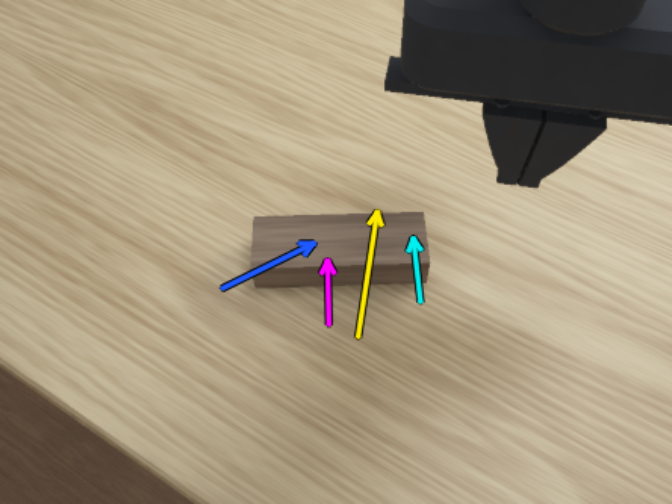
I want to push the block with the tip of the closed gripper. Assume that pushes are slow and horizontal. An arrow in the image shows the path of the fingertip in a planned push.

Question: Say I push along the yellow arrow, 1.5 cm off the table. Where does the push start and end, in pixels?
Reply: From (358, 336) to (377, 212)

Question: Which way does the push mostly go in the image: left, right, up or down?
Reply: up

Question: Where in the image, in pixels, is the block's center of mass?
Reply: (340, 249)

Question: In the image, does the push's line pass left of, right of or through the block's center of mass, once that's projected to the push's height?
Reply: Right of it

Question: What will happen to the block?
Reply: It slides, and turns counterclockwise by about 45° (seen from above).
